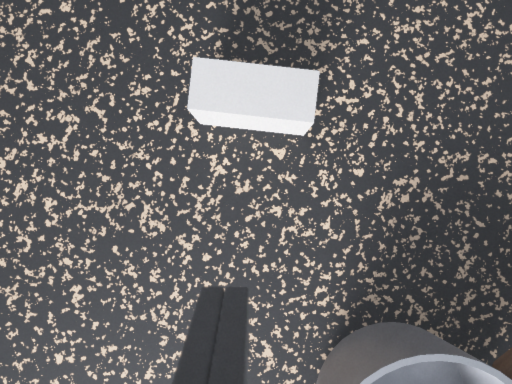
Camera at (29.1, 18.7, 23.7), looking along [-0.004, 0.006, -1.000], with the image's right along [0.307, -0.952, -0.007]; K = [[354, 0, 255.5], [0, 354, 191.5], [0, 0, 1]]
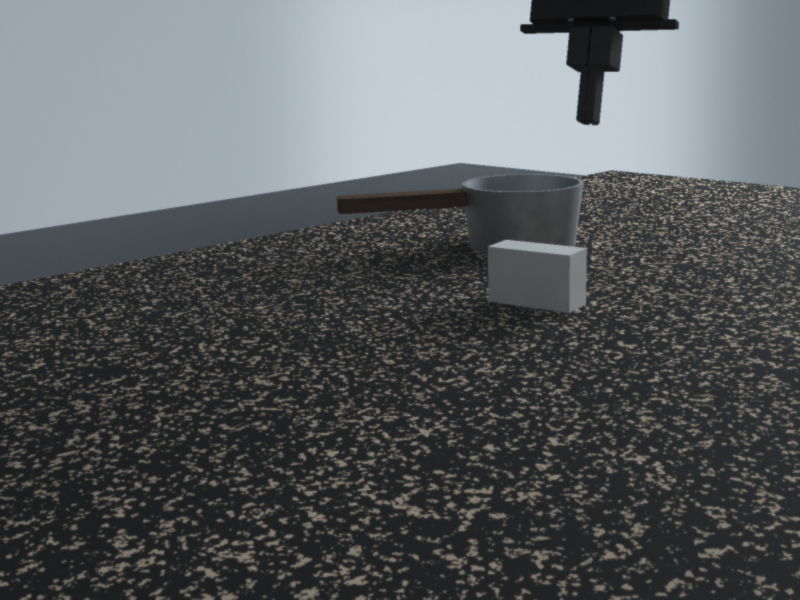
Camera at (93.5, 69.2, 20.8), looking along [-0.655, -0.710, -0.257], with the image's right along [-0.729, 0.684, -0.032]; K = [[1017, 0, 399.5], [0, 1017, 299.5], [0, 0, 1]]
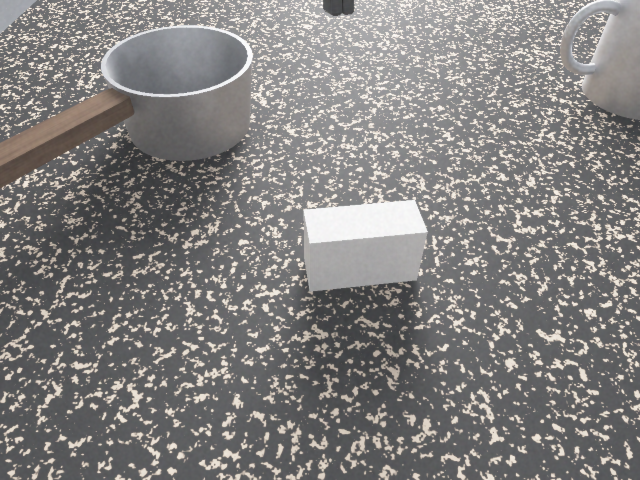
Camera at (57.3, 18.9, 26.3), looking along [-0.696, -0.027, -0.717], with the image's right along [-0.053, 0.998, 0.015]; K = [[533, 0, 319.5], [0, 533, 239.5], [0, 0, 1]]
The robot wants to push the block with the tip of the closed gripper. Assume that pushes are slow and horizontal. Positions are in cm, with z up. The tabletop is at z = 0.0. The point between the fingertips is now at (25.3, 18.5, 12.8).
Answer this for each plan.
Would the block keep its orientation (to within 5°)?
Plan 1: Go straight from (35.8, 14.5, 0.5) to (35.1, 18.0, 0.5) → Yes
